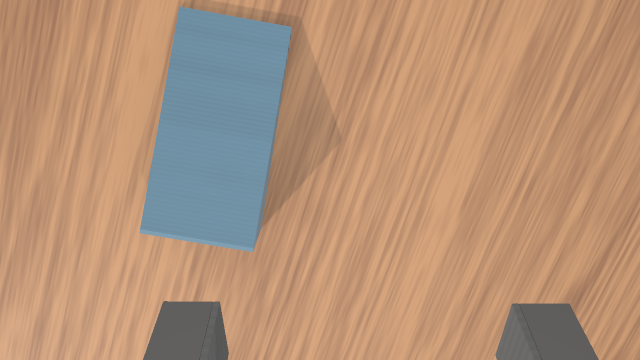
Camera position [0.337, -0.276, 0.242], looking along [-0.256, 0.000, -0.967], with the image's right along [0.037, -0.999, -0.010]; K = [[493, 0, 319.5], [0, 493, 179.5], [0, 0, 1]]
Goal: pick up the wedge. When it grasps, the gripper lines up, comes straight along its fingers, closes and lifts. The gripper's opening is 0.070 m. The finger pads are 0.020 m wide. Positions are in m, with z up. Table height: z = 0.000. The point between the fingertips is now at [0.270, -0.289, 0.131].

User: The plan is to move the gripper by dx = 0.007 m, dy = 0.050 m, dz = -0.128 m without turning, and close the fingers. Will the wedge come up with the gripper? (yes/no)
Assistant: no
